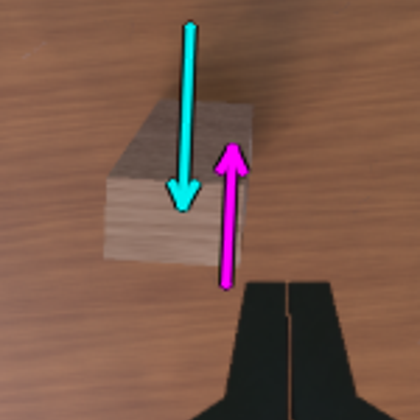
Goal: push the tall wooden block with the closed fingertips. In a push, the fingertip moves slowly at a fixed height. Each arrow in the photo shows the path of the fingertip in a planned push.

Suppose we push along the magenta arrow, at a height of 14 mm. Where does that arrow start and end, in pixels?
From [226, 284] to [232, 148]

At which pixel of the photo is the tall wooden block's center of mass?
[192, 168]

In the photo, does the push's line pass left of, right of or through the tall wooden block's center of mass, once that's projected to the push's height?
Right of it

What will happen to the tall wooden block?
It slides, and turns counterclockwise by about 20° (seen from above).
